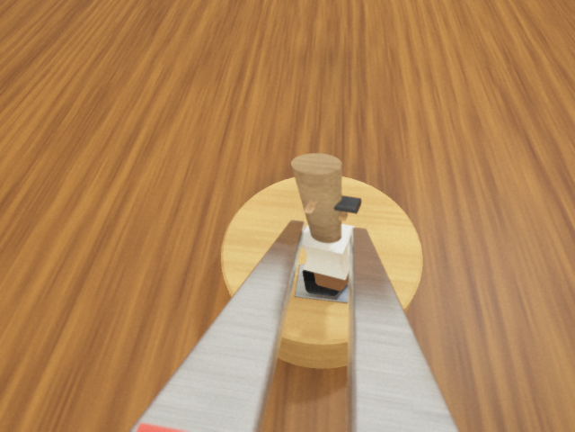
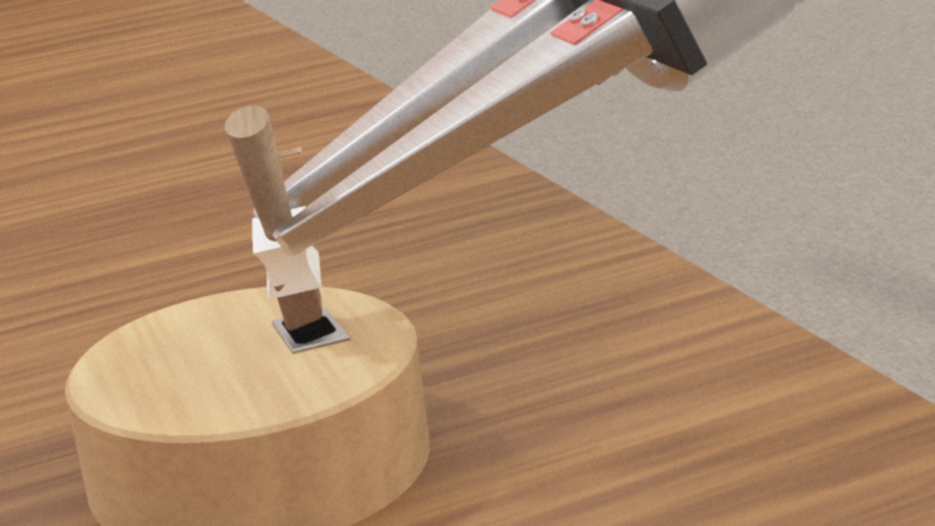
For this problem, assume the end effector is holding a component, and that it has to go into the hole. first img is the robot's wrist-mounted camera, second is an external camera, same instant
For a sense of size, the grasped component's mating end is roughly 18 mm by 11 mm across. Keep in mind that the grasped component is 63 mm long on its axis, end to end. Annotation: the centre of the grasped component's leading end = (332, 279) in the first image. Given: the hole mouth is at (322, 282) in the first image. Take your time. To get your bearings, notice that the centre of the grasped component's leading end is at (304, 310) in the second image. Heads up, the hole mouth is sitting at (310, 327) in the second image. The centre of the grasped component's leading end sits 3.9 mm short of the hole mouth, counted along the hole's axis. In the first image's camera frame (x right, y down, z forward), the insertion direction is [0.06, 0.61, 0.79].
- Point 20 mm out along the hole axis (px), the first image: (323, 259)
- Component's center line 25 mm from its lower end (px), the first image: (327, 240)
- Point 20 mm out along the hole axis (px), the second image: (300, 264)
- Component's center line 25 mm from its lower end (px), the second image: (282, 239)
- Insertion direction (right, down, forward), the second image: [0.10, 0.92, 0.37]
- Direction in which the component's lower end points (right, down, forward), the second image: [0.19, 0.82, 0.53]
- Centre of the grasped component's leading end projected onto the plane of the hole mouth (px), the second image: (306, 322)
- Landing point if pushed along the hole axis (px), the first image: (332, 283)

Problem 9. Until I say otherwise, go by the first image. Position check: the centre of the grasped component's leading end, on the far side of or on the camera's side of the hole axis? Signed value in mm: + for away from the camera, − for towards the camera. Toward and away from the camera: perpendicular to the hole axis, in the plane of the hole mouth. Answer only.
-0.2

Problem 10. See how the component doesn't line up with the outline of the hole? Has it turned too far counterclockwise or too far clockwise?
clockwise

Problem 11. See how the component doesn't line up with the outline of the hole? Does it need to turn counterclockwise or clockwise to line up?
counterclockwise

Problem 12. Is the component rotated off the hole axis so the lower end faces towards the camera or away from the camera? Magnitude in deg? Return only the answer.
9° towards

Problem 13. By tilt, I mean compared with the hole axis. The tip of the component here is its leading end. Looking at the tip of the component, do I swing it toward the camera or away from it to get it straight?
Away
